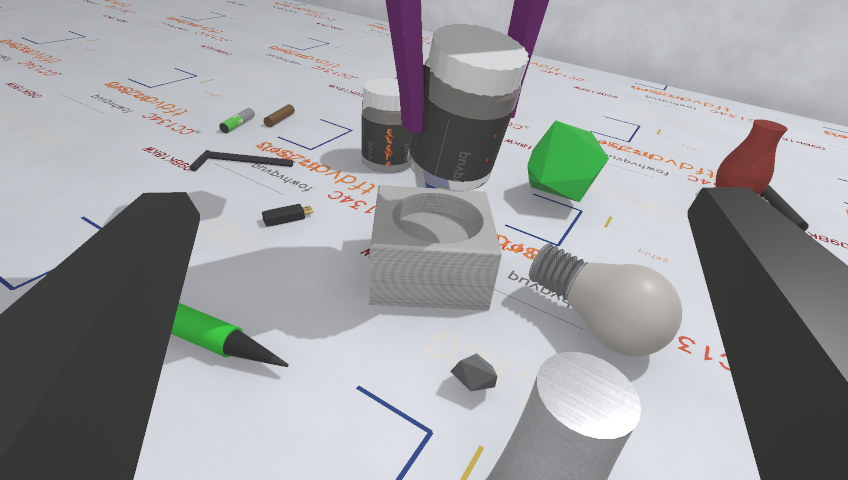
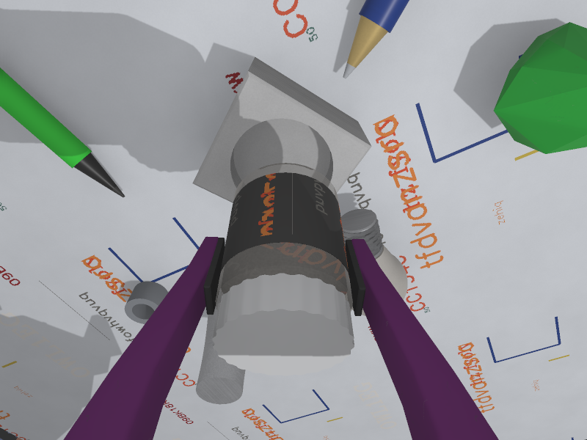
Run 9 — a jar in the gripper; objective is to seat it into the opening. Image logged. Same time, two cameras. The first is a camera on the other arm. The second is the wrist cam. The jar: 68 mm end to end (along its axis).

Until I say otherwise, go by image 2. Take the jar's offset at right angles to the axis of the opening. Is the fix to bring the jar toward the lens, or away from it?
Toward the lens, 1.1 mm.

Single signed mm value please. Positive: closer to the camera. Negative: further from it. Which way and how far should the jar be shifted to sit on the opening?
1.1

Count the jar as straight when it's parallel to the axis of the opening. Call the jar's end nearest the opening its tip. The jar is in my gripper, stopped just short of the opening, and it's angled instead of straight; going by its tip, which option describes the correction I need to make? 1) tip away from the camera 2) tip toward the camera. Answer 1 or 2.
1

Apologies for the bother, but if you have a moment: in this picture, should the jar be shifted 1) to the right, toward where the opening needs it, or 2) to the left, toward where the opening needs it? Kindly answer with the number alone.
2

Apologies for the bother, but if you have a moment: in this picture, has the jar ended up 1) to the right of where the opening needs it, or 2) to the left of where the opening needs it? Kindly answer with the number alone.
1
